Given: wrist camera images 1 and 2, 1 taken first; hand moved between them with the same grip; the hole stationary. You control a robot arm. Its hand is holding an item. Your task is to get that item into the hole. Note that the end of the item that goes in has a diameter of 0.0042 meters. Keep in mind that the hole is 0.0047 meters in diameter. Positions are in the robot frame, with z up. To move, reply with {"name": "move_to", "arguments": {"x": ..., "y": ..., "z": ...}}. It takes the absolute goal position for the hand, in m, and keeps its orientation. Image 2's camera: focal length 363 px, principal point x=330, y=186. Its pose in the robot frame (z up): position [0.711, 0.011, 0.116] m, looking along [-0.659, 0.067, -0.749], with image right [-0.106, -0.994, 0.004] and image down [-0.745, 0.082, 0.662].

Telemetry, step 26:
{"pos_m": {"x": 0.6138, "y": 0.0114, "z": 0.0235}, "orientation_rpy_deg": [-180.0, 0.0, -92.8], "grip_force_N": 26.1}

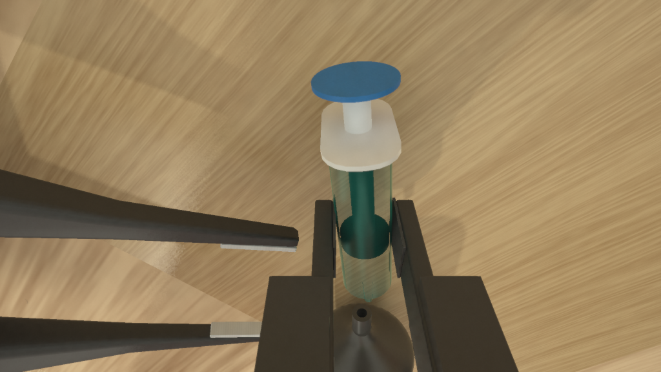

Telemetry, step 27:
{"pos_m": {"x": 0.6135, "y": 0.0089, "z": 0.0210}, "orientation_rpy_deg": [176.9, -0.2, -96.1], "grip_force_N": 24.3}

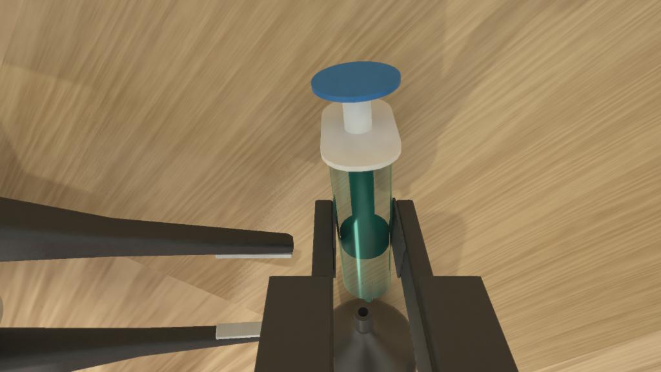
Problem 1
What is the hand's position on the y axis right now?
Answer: 0.0089 m
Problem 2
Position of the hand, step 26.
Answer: {"x": 0.6138, "y": 0.0114, "z": 0.0235}
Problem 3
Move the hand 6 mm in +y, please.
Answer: {"name": "move_to", "arguments": {"x": 0.6135, "y": 0.0149, "z": 0.0210}}
